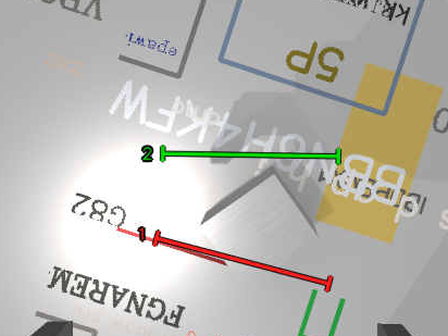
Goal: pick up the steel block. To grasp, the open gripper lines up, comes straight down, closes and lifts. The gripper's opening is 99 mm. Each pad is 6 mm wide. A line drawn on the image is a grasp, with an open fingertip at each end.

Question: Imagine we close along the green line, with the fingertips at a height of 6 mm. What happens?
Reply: The fingers miss it, and close on air.
